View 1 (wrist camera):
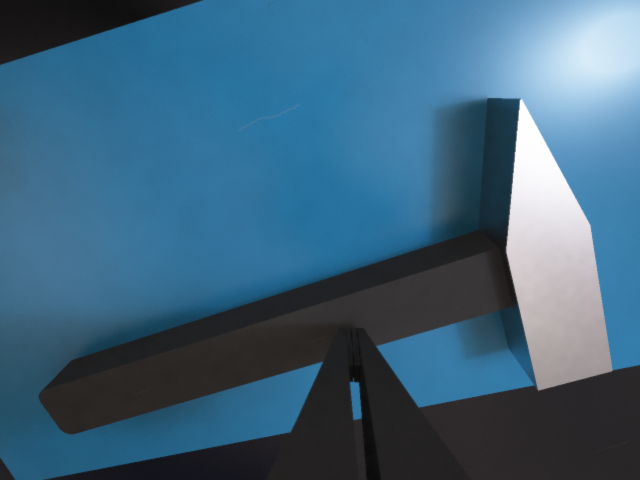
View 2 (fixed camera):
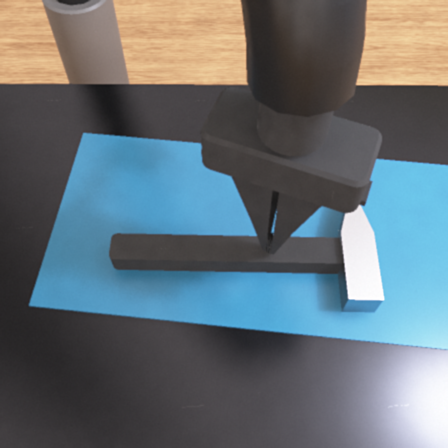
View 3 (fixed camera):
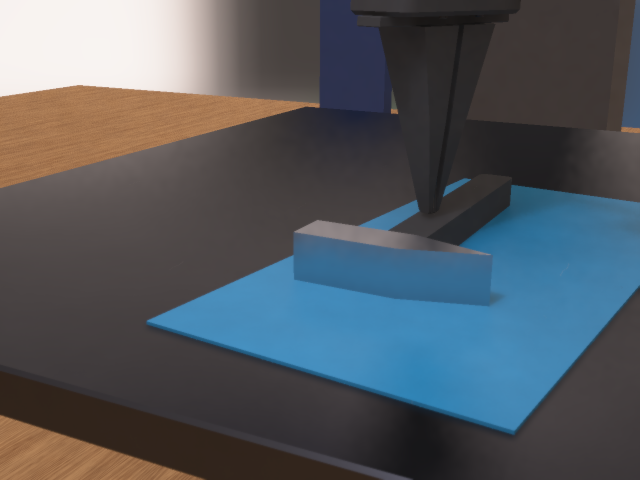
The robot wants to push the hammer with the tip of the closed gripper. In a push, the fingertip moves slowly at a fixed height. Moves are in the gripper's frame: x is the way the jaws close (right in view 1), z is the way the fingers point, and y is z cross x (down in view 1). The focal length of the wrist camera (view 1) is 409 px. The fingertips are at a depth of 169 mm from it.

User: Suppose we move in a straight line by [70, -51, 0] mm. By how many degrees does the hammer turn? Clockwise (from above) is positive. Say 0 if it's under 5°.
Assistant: 20
